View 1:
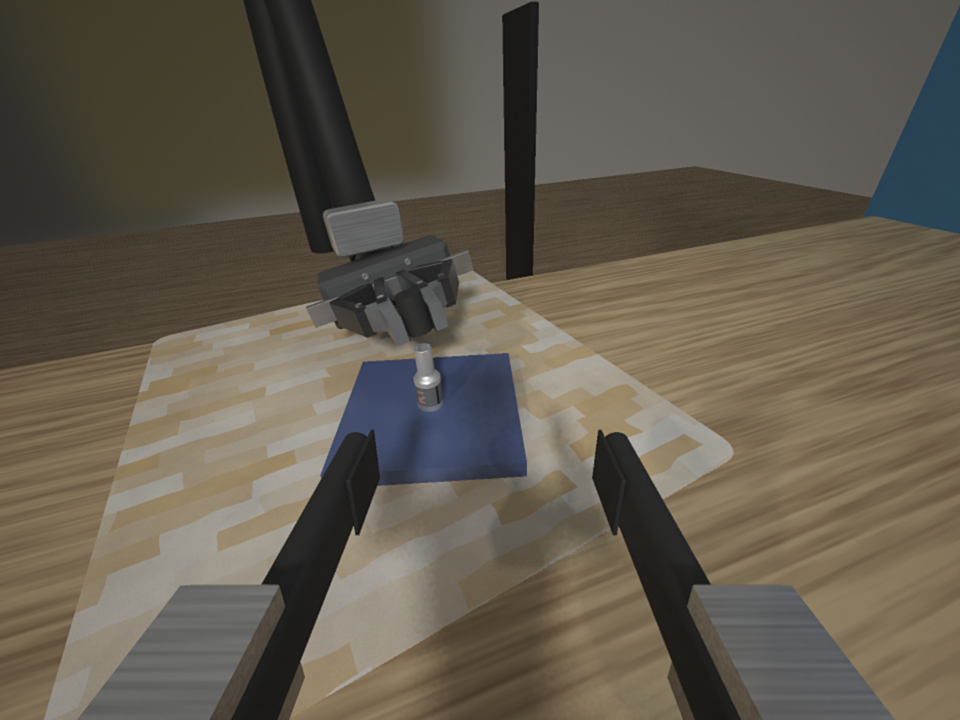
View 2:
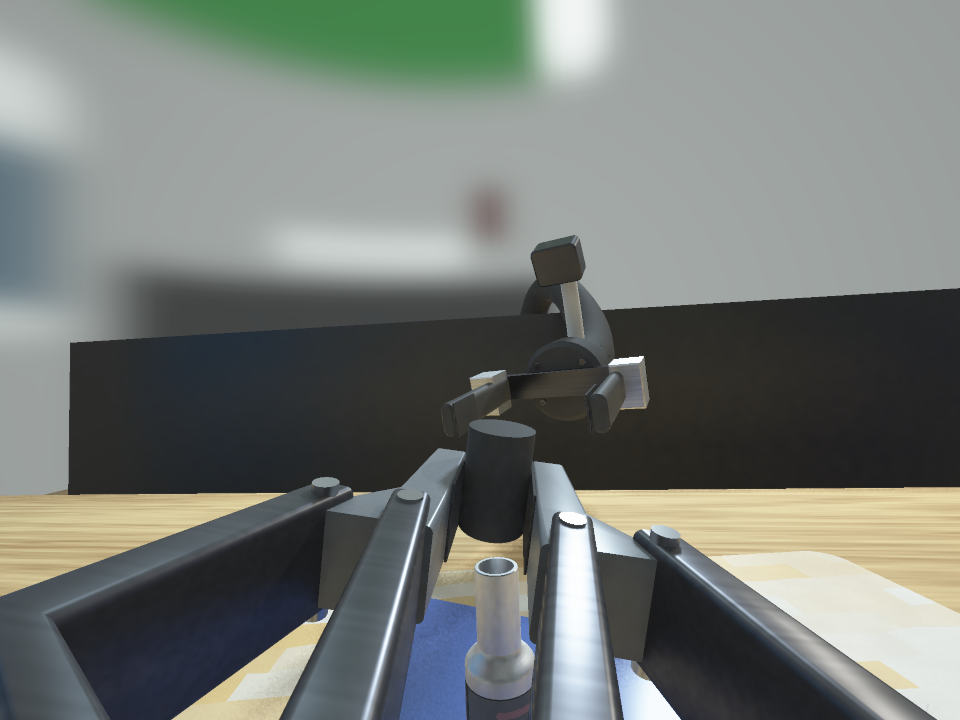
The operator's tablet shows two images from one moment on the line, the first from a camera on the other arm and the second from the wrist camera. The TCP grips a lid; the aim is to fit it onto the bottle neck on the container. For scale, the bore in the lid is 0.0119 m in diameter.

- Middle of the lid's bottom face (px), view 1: (420, 330)
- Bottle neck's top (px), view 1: (422, 347)
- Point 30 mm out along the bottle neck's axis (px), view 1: (415, 303)
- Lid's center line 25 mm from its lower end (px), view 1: (407, 293)
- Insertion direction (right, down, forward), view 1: [0.04, 0.83, 0.56]
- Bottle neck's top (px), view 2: (496, 565)
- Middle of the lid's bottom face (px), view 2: (490, 526)
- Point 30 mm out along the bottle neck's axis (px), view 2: (490, 445)
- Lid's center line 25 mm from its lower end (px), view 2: (502, 427)
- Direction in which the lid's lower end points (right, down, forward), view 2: [-0.11, 0.99, 0.08]
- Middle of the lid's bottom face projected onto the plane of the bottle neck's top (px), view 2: (492, 570)
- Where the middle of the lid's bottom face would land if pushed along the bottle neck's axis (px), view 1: (422, 345)

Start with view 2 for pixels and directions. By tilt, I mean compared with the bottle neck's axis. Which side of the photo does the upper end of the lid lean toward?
The right.

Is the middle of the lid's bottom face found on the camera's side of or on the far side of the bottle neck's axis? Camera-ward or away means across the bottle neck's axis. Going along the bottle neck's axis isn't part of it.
Camera's side

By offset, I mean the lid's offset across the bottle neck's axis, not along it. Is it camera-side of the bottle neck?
Yes.

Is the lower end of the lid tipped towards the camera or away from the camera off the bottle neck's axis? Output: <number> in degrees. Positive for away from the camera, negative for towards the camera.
8

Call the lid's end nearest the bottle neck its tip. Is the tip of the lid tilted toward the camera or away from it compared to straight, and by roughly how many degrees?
Away from the camera, 8°
